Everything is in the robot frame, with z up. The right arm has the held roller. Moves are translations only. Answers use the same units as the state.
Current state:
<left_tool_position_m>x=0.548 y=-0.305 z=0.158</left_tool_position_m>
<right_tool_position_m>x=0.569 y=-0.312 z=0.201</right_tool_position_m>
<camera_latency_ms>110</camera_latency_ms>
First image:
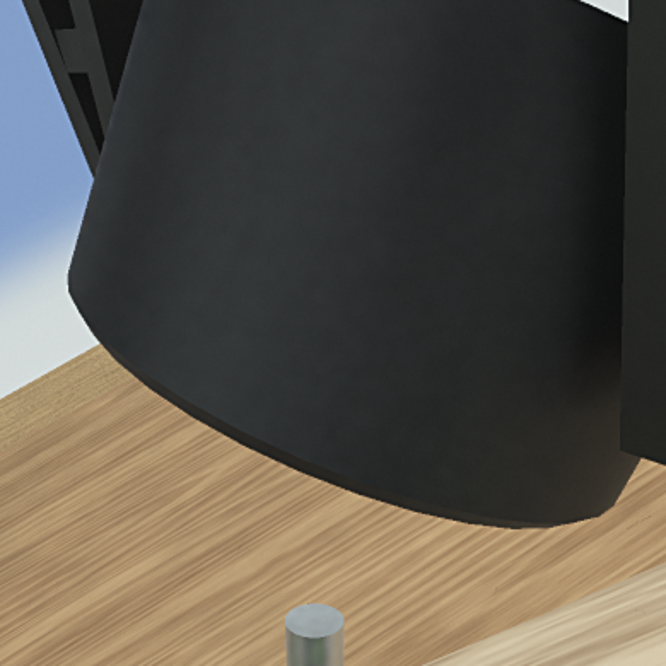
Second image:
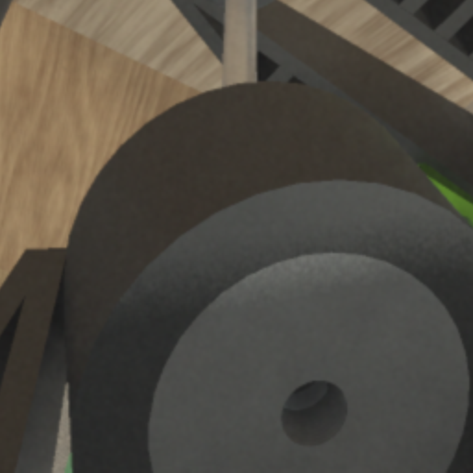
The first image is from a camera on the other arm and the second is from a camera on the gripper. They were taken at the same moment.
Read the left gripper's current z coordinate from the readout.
0.158
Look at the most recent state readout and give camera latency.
110 ms
